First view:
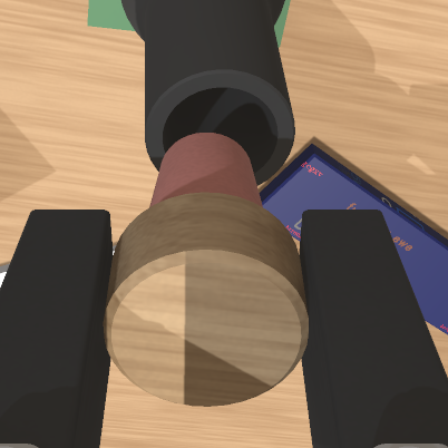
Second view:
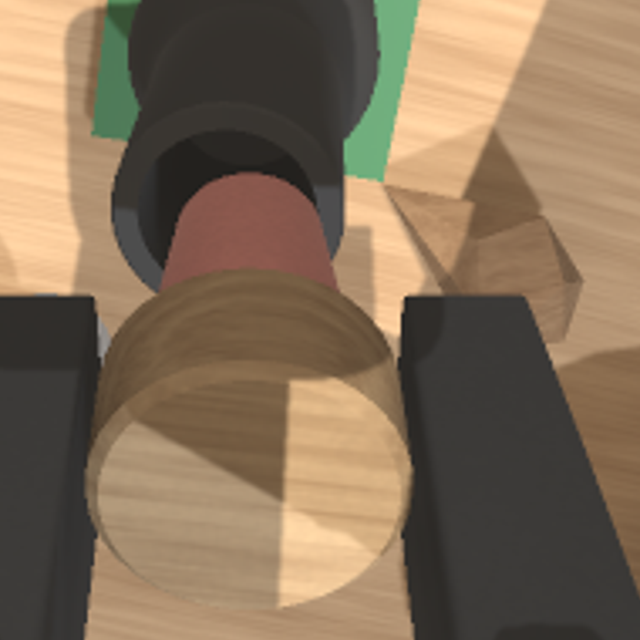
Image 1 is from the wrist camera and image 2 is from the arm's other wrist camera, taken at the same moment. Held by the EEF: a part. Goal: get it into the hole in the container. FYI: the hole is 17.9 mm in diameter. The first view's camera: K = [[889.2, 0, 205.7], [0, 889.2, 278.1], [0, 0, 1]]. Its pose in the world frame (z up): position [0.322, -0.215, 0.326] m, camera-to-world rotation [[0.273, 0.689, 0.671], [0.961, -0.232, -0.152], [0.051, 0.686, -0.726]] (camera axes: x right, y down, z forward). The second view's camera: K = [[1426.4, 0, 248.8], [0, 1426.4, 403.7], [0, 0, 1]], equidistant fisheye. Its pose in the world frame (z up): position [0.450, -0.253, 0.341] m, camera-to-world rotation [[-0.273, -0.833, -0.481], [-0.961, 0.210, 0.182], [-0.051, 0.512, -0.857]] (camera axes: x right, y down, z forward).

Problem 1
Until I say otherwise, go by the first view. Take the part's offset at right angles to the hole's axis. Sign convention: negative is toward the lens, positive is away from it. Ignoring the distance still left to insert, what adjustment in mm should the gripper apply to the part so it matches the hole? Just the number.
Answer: -0.8
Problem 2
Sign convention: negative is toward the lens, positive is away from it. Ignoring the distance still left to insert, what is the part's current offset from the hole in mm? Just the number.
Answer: 0.8
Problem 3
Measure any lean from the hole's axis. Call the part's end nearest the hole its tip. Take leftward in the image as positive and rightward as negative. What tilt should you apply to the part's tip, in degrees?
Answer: 2°
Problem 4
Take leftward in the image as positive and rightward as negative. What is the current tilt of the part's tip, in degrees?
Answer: -2°
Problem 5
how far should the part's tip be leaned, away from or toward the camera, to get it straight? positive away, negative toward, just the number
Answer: -6°
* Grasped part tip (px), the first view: [206, 173]
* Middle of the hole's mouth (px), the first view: [220, 137]
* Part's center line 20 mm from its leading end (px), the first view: [206, 251]
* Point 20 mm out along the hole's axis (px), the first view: [229, 220]
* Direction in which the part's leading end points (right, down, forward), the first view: [0.00, -0.60, 0.80]
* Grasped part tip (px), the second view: [249, 238]
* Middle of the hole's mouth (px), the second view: [227, 214]
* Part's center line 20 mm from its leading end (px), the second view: [249, 362]
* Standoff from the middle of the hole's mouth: 0.0077 m
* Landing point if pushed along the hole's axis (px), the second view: [253, 206]
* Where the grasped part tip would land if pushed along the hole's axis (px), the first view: [203, 143]
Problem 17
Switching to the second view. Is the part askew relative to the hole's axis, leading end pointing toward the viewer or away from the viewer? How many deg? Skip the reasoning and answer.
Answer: 6 deg toward
